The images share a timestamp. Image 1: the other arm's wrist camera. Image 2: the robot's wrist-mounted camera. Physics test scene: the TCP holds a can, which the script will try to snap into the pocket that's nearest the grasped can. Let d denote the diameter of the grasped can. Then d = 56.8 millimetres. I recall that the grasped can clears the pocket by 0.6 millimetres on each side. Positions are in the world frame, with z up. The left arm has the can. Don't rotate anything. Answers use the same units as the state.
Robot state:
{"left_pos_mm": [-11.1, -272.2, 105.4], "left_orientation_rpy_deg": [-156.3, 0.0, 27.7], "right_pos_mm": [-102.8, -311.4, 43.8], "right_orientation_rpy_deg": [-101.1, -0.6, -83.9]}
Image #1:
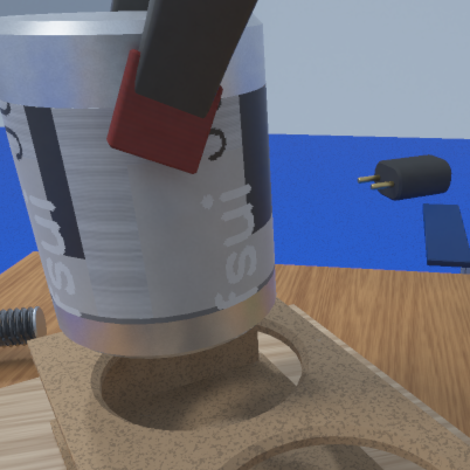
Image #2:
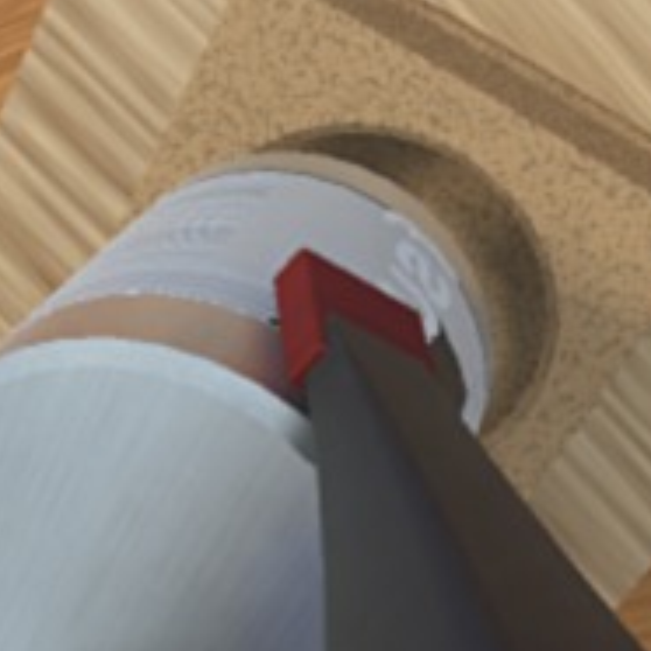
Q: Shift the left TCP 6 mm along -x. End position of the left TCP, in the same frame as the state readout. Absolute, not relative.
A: [-17.1, -272.2, 105.4]
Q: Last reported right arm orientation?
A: [-101.1, -0.6, -83.9]
